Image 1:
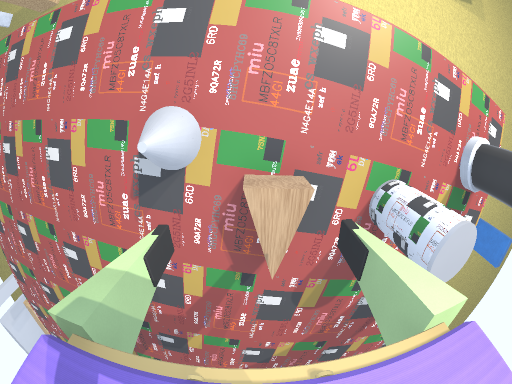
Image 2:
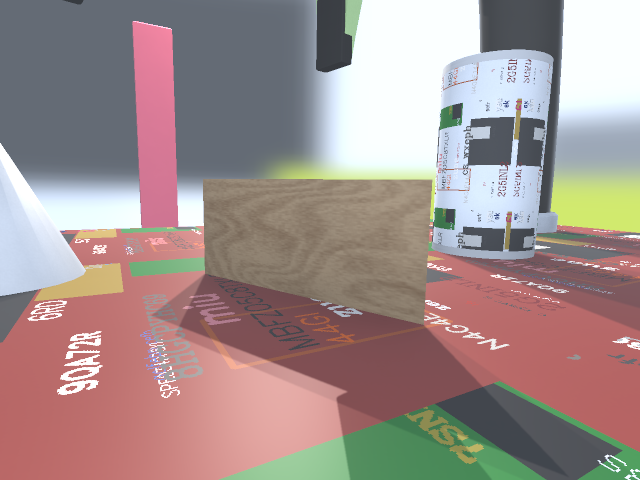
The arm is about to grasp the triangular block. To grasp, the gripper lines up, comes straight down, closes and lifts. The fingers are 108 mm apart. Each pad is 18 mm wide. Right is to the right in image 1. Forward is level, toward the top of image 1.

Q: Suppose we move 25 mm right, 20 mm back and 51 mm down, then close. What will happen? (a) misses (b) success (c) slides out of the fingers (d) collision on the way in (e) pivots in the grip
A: a

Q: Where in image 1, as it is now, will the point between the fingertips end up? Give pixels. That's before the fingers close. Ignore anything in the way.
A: (283, 226)

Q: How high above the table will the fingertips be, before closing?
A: 54 mm
